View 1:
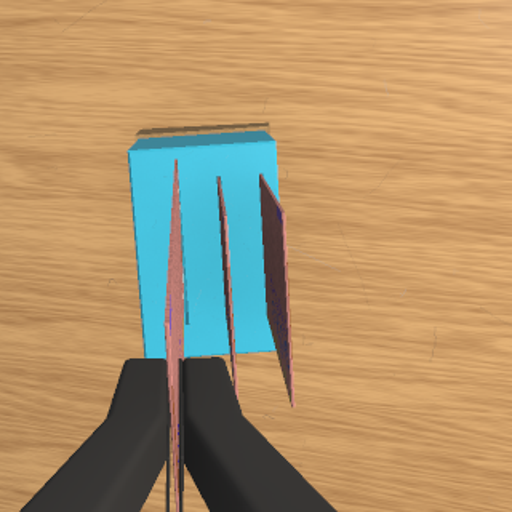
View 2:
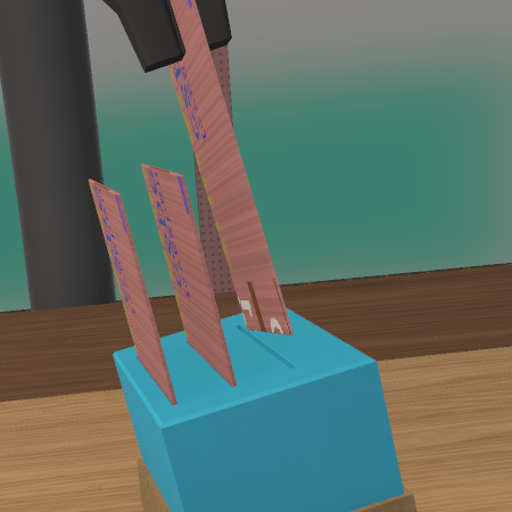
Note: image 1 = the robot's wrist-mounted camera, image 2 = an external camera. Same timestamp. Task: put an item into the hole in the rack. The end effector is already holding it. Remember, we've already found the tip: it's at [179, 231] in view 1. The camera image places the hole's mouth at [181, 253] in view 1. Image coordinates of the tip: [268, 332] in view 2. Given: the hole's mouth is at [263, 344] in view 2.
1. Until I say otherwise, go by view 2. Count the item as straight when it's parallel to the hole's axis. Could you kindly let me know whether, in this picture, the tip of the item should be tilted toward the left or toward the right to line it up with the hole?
The tip should be tilted toward the left.
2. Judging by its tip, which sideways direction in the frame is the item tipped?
Right
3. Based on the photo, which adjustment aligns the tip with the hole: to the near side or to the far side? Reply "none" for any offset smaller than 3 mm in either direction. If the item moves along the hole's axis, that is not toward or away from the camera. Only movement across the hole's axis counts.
Far side
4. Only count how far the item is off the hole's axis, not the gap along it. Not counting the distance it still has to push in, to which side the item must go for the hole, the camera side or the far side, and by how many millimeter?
To the far side, 9.7 mm.
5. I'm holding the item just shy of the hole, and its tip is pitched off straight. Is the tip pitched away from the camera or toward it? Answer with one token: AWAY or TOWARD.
TOWARD
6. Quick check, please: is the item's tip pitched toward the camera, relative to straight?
Yes
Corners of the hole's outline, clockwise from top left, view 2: [236, 326], [240, 325], [295, 365], [290, 367]
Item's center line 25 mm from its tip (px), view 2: [240, 237]
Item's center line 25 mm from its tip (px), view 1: [178, 270]
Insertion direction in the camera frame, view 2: [0.26, 0.92, 0.30]
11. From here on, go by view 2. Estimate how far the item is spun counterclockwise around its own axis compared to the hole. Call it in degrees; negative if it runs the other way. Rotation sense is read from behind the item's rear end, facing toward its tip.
-2
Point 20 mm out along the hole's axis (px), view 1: [179, 274]
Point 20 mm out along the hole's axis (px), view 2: [246, 272]
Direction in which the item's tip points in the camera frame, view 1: [-0.04, -0.29, 0.96]
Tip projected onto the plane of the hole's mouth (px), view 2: [273, 352]
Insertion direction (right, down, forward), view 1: [-0.01, -0.10, 0.99]
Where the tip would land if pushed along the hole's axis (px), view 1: [180, 226]
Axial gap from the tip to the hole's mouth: 5.6 mm
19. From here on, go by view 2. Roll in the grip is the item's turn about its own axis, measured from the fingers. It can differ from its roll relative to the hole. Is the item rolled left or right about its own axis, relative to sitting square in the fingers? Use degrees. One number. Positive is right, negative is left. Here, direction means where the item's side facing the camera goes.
4
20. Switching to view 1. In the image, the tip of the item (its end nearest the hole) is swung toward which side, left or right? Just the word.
left
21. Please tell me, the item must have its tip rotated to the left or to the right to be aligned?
To the right.
